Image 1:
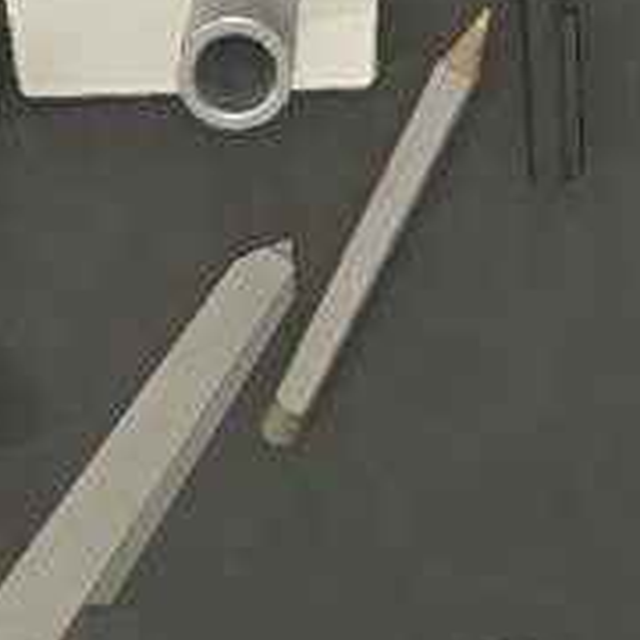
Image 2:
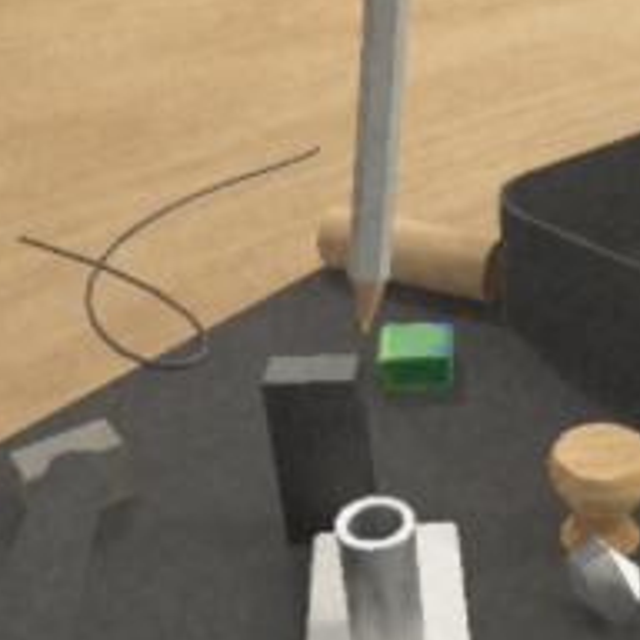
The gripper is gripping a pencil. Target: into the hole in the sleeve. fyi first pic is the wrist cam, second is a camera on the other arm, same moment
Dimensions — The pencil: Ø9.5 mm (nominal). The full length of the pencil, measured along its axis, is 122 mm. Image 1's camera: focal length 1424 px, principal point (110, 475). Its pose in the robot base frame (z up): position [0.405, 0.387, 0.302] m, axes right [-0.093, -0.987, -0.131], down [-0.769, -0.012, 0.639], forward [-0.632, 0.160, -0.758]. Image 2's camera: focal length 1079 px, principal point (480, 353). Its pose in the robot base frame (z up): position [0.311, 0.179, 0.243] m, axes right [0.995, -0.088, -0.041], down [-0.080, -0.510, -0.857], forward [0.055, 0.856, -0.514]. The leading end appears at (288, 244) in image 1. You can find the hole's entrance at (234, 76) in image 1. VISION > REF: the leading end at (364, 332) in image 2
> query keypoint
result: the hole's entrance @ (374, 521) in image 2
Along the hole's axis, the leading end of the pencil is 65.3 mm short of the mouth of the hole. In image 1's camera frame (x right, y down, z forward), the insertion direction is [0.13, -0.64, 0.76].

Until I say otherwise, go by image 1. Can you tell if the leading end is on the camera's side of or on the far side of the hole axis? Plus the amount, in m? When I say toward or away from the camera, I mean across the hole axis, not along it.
0.0050 m to the camera's side

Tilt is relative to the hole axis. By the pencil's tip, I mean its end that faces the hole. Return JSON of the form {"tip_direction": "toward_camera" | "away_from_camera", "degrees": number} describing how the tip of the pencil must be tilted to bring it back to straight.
{"tip_direction": "toward_camera", "degrees": 7}

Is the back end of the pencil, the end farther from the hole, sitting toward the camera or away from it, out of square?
Toward the camera
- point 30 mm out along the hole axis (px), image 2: (364, 430)
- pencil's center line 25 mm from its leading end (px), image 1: (241, 314)

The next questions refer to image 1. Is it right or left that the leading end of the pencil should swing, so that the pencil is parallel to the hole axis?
left

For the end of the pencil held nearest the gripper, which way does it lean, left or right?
left
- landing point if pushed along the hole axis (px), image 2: (388, 550)
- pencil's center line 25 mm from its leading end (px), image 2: (371, 225)
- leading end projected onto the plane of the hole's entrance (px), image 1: (301, 55)

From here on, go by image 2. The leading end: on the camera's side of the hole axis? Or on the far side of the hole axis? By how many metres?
0.0122 m to the camera's side

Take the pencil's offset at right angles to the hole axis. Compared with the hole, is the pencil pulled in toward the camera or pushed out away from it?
Pulled in
